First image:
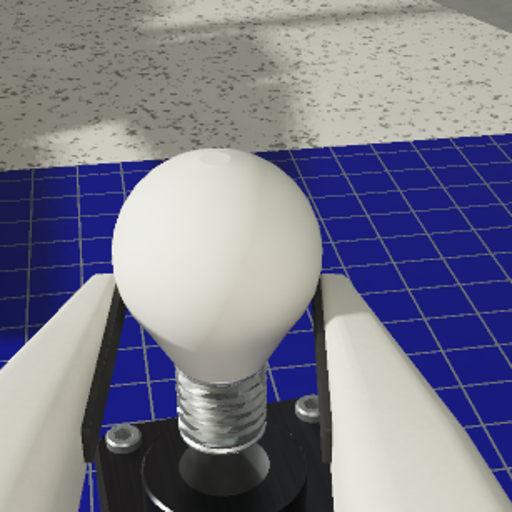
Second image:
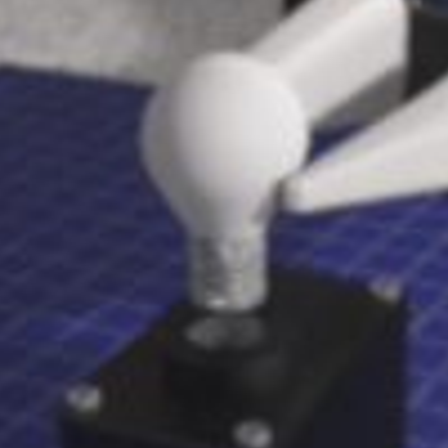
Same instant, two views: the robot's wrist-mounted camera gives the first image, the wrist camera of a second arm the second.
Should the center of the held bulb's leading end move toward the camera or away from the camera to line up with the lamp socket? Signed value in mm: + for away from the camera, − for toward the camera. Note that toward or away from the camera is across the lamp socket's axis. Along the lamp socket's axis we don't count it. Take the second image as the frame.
0
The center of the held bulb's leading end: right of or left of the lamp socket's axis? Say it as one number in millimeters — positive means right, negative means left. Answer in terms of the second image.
0
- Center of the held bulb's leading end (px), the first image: (222, 427)
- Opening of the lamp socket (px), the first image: (224, 464)
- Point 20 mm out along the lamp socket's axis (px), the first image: (221, 362)
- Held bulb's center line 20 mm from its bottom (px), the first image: (219, 320)
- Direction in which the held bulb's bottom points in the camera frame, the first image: [0.00, 0.86, 0.50]
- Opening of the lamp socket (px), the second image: (229, 331)
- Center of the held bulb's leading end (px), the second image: (228, 295)
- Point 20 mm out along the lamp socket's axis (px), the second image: (226, 233)
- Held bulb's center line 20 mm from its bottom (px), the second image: (225, 195)
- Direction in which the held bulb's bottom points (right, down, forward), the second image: [-0.02, 0.89, 0.46]
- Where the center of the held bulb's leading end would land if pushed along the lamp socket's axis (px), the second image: (229, 331)
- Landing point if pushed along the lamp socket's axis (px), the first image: (223, 464)
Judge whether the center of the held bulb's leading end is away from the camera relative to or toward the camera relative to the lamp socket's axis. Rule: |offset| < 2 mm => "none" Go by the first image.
none
